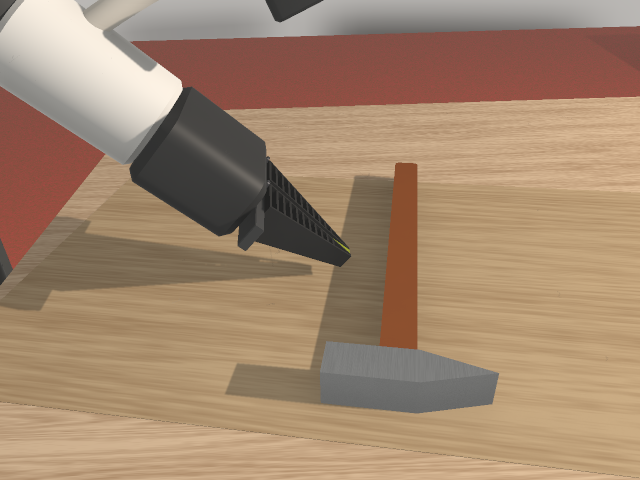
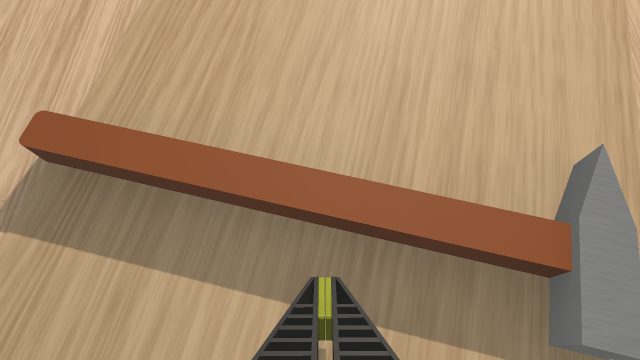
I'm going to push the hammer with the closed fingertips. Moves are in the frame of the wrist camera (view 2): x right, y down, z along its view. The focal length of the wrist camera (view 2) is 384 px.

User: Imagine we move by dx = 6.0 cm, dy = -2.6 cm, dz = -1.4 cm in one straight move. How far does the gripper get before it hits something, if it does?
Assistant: All the way
